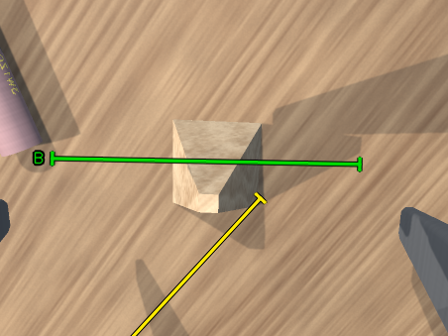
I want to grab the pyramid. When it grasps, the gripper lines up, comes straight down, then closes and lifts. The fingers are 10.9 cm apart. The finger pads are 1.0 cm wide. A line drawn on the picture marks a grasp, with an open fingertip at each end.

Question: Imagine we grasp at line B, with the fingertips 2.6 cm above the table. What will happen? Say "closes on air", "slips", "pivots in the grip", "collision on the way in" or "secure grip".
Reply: secure grip
